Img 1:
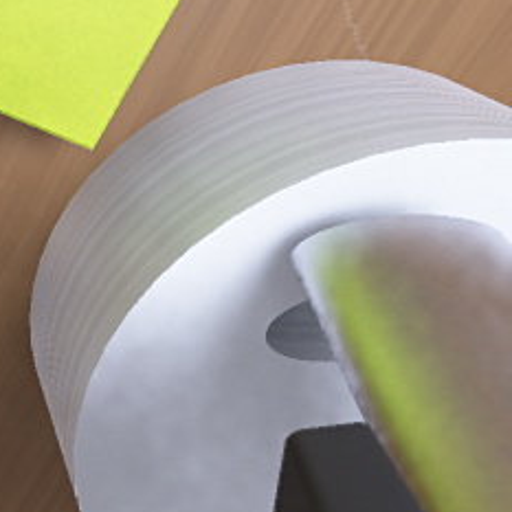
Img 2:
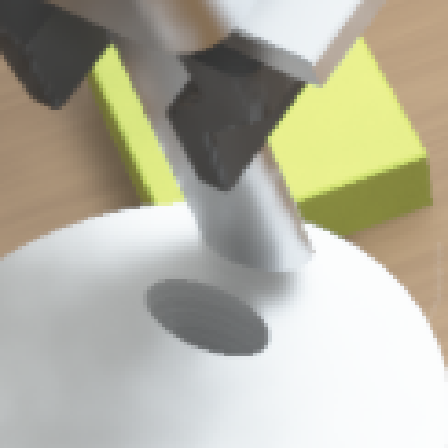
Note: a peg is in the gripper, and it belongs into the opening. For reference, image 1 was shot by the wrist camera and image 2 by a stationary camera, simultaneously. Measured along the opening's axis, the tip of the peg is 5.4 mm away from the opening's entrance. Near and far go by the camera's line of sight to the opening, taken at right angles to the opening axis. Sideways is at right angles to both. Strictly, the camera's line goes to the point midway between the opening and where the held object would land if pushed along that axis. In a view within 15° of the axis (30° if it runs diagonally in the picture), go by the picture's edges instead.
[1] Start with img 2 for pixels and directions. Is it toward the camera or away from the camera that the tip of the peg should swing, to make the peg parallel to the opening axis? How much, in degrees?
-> away, 5°

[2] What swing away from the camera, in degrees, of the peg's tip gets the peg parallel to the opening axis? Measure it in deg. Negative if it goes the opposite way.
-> +5

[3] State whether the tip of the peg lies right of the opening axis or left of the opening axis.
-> right

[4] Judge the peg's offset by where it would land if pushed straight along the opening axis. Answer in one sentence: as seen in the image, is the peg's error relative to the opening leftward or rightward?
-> Its error is rightward.

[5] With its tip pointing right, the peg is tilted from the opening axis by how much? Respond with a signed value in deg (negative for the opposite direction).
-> +10

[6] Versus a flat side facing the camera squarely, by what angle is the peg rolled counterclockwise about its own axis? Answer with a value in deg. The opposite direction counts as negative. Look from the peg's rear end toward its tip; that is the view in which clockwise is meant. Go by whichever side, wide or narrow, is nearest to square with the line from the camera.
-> +35

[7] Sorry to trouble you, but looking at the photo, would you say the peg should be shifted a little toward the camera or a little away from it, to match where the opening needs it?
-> toward

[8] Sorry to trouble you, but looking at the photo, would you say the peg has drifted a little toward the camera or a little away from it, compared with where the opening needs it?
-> away

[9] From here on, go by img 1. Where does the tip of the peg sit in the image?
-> (396, 253)

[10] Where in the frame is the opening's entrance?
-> (359, 323)

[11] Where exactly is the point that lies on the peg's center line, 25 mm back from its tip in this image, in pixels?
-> (497, 403)

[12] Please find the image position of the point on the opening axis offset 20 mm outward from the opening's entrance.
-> (460, 427)

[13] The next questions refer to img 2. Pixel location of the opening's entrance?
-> (207, 317)

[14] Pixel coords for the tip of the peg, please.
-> (257, 240)

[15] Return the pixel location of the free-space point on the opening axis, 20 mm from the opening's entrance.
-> (189, 233)

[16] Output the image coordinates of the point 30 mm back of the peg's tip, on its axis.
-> (197, 106)

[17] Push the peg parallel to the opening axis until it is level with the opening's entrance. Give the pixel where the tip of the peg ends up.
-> (261, 263)

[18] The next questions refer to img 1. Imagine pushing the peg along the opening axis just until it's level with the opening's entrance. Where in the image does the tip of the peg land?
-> (370, 232)

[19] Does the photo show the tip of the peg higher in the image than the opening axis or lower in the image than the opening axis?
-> higher

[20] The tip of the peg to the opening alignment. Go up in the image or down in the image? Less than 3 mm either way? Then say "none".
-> down
